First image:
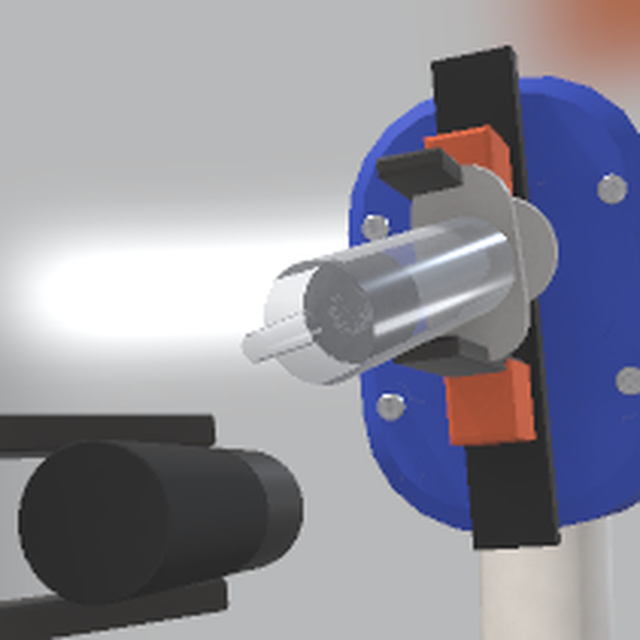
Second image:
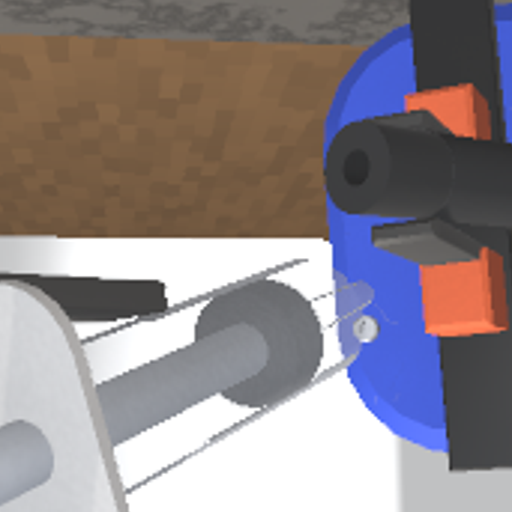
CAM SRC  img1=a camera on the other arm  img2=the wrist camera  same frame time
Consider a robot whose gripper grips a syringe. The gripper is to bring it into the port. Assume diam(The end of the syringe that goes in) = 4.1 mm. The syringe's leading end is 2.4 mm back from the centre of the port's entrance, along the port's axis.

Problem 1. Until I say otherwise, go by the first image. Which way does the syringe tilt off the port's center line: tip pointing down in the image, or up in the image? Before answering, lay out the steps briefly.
Tip at (254,347)
50 mm back along its center line: (433,279)
If it were straight, that would be at (357,382)
The difference has a component of 108.1 px up in the image
At about 6.86 px/mm, that's 108.1 / 6.86 = 15.8 mm
Its back end leans asin(15.8 / 50) = 18° that way, so its tip points down in the image
Answer: Down
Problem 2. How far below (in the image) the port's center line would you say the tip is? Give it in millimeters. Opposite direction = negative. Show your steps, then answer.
Tip at (254,347), port at (246,509)
Gap along the axis ≈ 2.4 mm
Pushed straight in, it lands at (247,345)
Its miss has a component of 163.1 px up in the image
Scale that way ≈ 9.4 px/mm
Offset = 163.1 / 9.4 = 17.4 mm
Answer: -17.4
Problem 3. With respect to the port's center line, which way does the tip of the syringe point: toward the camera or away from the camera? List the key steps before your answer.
Tip at (254,347)
50 mm back along its center line: (433,279)
If it were straight, that would be at (357,382)
The difference has a component of 67.6 px toward the camera
At about 6.72 px/mm, that's 67.6 / 6.72 = 10.1 mm
Its back end leans asin(10.1 / 50) = 12° that way, so its tip points away from the camera
Answer: Away
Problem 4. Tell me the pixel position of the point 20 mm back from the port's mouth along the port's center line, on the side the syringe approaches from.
(297,505)
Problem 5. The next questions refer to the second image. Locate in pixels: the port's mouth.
(356,167)
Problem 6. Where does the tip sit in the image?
(362,293)
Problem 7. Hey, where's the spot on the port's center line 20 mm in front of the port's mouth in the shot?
(241,154)
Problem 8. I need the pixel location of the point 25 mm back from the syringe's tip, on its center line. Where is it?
(265,339)
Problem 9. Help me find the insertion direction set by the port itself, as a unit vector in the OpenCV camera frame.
[0.75, -0.01, 0.66]
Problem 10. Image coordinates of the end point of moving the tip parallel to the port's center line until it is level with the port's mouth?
(375,293)
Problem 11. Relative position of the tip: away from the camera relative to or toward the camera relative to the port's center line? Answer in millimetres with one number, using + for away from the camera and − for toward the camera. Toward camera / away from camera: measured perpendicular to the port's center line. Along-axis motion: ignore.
-5.4
